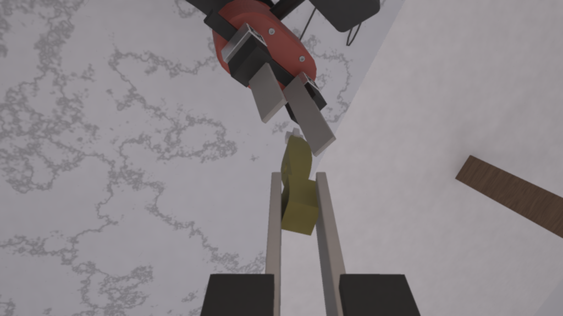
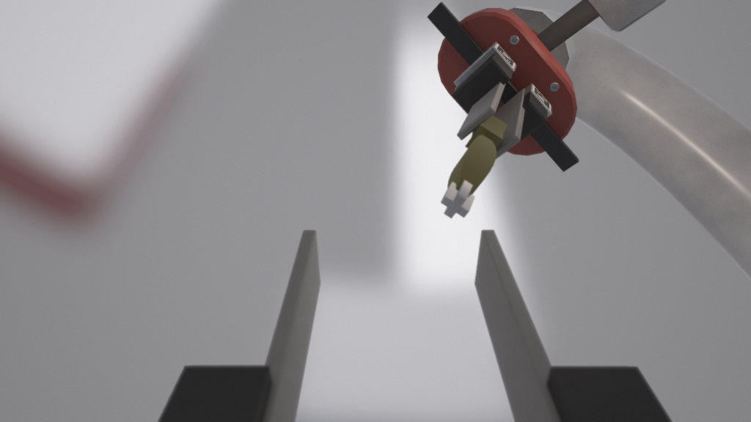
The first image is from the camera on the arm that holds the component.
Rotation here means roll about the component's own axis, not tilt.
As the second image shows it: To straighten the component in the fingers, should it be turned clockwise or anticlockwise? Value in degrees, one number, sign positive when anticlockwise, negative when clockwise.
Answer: -16
